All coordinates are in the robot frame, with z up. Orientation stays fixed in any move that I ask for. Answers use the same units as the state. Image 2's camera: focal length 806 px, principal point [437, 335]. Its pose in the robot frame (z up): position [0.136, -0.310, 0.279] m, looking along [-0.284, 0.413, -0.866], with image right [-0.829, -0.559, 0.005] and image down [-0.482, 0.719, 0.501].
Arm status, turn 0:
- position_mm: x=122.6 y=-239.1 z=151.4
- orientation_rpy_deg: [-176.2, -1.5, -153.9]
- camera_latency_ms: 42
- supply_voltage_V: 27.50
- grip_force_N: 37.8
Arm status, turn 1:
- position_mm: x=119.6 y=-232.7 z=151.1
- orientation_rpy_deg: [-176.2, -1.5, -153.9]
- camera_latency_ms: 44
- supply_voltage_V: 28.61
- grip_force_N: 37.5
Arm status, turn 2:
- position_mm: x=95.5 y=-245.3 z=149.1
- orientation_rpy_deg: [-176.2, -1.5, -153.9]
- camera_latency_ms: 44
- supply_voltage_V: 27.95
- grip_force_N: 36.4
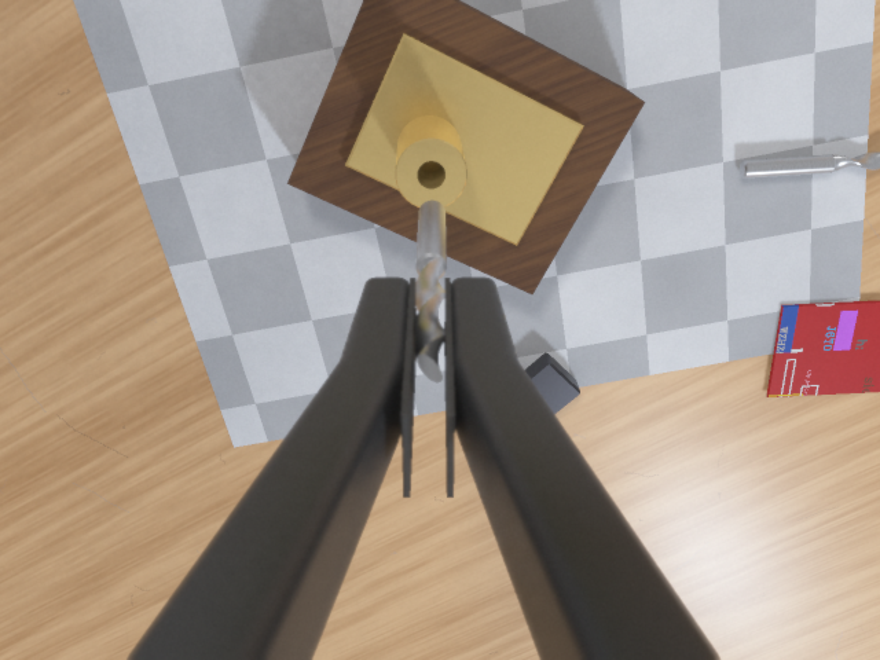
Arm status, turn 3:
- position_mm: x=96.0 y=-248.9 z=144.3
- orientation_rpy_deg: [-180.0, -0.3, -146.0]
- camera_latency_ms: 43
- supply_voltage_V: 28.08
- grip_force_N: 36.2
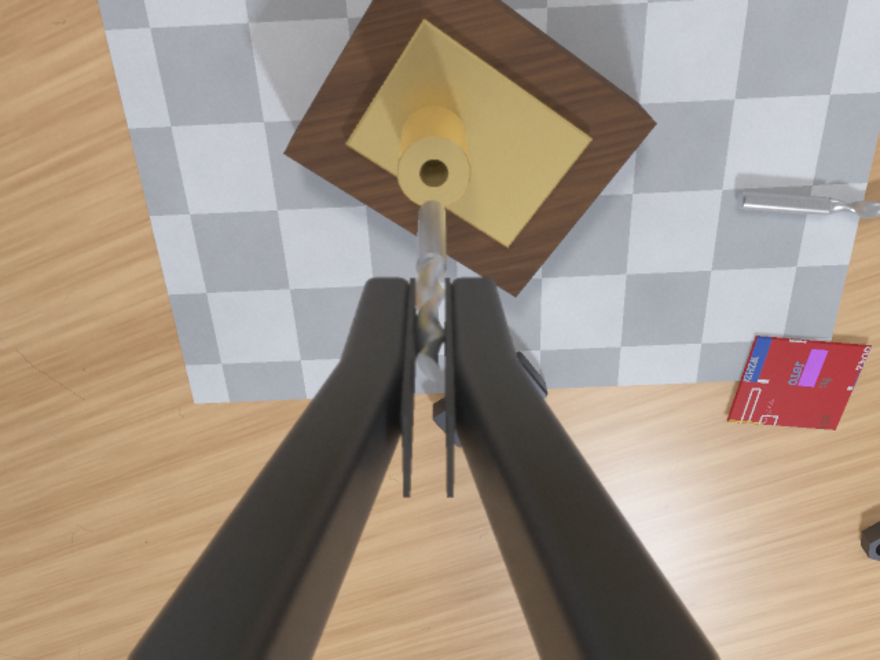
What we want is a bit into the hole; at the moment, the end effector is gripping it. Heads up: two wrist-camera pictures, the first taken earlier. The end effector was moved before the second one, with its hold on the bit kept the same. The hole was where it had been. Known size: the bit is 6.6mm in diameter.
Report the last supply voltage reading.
28.08 V
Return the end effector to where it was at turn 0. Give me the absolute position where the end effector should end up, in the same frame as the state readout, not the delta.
x=122.6 y=-239.1 z=151.4
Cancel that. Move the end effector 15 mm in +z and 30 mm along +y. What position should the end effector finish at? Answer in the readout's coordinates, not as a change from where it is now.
x=96.0 y=-218.9 z=159.3
